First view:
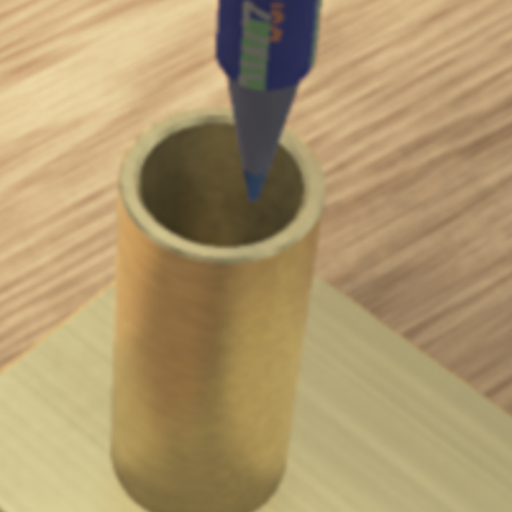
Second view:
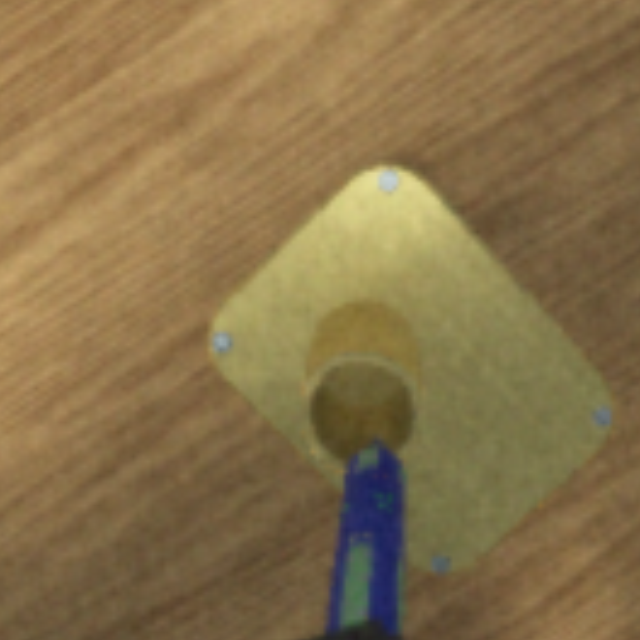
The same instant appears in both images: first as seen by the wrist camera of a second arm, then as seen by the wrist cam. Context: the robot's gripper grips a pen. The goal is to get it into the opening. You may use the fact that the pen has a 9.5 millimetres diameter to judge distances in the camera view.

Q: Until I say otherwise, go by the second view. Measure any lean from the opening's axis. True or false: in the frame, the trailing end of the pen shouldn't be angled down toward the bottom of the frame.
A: True

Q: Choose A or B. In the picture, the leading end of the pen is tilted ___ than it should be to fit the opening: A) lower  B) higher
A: B

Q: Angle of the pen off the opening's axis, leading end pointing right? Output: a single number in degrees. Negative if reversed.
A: 1.1

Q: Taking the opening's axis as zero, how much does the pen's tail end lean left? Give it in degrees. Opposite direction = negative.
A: 1.1

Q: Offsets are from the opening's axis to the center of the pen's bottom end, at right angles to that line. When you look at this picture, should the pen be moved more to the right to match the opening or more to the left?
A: left

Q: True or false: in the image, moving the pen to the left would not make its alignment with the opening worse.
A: True

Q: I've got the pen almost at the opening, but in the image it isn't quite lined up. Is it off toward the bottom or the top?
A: bottom

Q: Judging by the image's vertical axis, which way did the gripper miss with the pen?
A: Down
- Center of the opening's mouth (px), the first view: (221, 179)
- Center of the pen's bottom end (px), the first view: (253, 197)
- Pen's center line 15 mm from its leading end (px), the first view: (261, 99)
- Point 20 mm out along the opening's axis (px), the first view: (233, 42)
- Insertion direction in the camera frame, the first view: [-0.03, 0.69, 0.72]
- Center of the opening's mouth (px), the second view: (361, 415)
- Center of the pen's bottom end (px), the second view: (378, 439)
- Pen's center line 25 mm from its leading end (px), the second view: (375, 483)
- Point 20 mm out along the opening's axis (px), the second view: (359, 445)
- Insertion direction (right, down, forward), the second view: [-0.08, -0.36, 0.93]
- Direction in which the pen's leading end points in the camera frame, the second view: [-0.06, -0.39, 0.92]
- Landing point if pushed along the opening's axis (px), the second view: (378, 437)
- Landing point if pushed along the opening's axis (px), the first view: (252, 206)
